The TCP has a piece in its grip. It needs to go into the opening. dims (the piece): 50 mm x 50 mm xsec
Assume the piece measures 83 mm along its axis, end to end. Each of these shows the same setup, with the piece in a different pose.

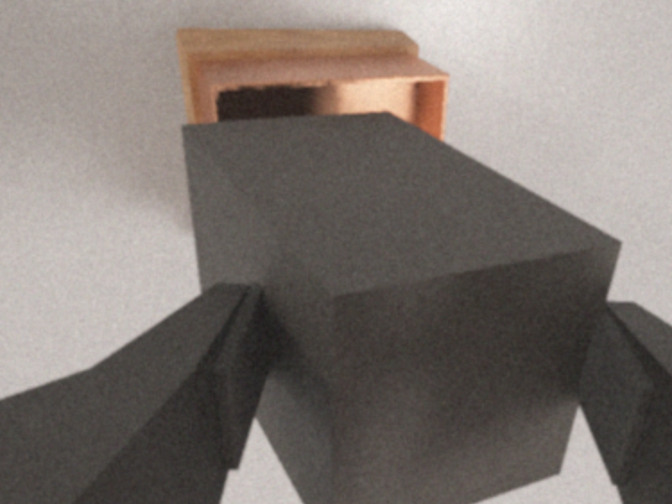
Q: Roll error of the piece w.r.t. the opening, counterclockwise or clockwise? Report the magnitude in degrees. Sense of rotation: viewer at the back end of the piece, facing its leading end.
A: clockwise, 1°

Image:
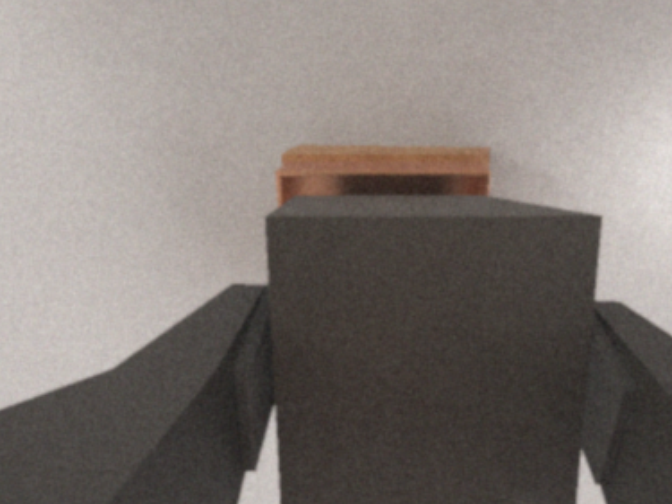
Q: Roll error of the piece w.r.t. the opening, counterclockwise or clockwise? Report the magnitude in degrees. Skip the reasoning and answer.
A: 0°
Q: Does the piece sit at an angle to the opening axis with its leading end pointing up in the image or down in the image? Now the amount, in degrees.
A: down, 7°

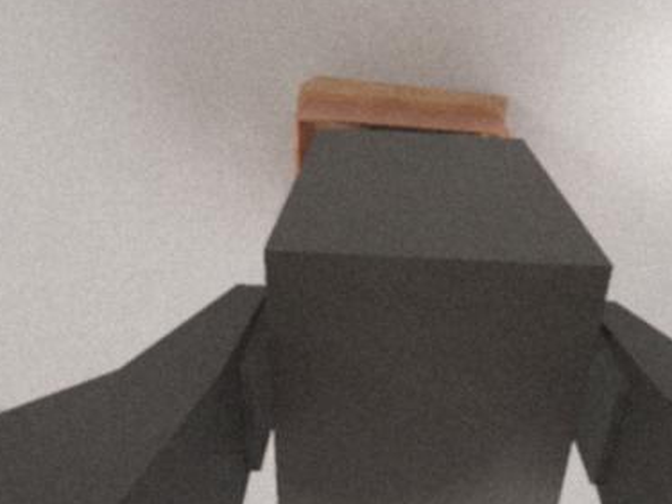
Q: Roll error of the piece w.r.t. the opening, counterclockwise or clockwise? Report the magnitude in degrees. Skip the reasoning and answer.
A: counterclockwise, 2°
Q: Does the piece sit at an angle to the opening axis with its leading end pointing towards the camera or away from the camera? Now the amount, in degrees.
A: 0°

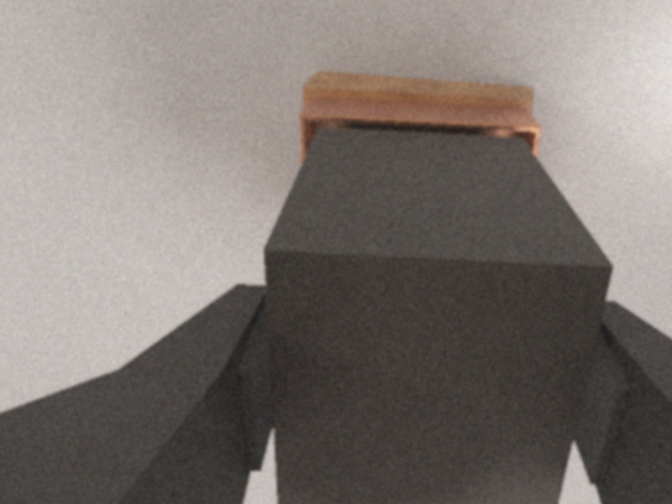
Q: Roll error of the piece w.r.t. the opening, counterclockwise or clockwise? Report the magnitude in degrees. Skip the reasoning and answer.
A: 0°
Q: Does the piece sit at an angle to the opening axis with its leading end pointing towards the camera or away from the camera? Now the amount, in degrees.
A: 0°

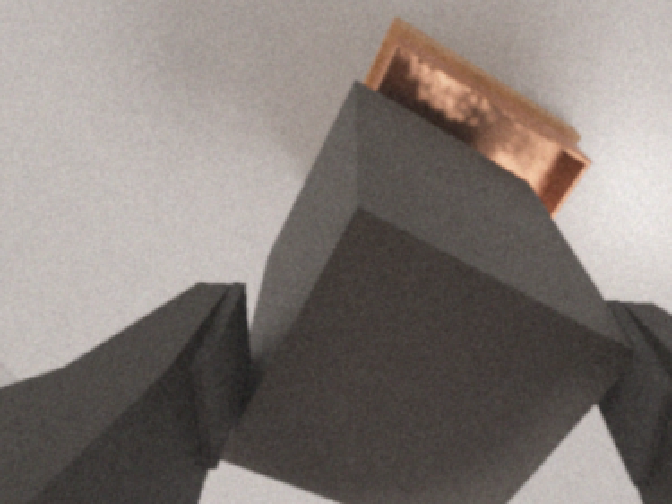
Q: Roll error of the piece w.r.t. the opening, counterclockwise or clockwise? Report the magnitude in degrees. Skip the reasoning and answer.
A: clockwise, 1°
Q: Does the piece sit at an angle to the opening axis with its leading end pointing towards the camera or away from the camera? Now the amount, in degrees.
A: towards, 3°
